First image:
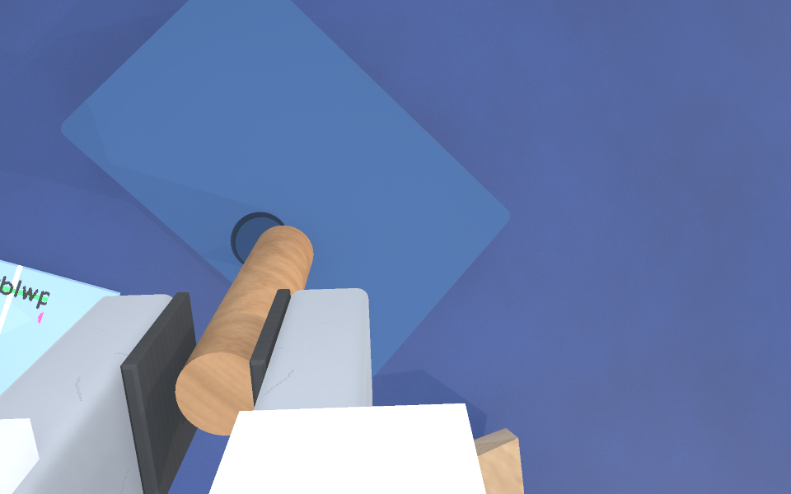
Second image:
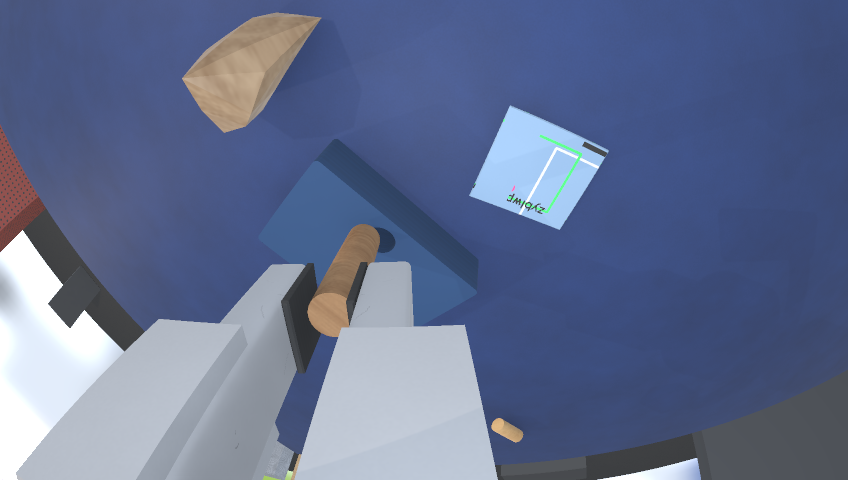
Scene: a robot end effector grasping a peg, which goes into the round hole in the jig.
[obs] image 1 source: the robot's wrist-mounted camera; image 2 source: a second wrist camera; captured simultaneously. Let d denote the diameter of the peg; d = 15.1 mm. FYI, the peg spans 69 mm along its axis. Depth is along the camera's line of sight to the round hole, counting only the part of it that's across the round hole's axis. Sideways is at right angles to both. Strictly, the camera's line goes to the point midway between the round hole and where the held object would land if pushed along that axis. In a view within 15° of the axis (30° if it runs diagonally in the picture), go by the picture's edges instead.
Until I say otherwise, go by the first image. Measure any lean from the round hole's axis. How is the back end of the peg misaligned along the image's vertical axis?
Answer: Tilted down
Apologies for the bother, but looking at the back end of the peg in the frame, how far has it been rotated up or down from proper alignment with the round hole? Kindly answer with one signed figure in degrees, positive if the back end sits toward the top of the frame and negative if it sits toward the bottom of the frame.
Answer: -19.7°
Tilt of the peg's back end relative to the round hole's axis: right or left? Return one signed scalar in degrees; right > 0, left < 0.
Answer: -8.7
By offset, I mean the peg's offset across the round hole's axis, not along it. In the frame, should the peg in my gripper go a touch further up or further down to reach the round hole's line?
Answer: up
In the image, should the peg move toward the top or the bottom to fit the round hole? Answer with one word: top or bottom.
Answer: top
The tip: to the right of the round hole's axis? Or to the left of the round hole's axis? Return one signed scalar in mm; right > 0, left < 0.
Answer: +6.2
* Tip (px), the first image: (284, 253)
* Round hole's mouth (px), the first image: (260, 240)
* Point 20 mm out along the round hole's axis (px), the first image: (258, 238)
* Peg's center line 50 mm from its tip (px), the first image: (246, 341)
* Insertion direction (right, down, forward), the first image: [-0.19, 0.02, 0.98]
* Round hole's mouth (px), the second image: (379, 240)
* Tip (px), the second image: (363, 239)
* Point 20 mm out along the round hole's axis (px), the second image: (368, 268)
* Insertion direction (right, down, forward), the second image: [0.14, -0.61, 0.78]
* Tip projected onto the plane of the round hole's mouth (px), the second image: (366, 233)
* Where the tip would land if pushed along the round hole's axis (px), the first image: (284, 253)
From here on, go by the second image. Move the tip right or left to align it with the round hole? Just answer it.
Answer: Right
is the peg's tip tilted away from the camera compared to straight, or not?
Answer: yes
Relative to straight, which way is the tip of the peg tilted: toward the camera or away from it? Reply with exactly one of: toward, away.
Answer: away
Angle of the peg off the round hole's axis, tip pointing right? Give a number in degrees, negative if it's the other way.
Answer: -0.9
